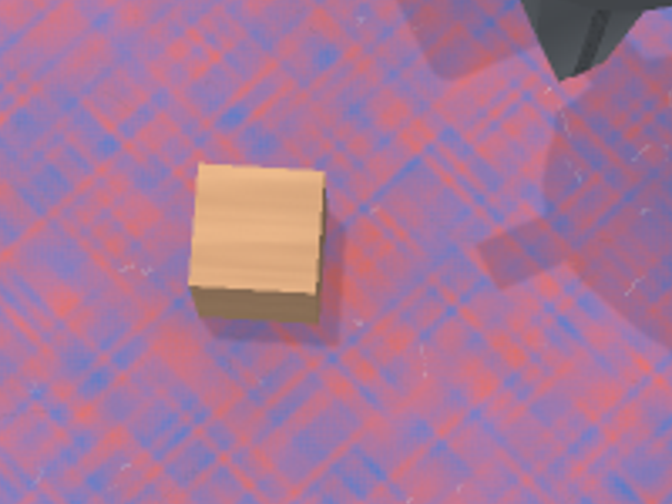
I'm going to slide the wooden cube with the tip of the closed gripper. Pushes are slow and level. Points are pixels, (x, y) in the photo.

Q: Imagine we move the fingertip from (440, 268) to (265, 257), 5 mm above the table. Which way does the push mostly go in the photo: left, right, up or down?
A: left

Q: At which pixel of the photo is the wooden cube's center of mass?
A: (260, 245)

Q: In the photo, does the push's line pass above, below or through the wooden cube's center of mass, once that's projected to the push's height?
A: Through it

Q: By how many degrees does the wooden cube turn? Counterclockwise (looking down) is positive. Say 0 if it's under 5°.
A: 0
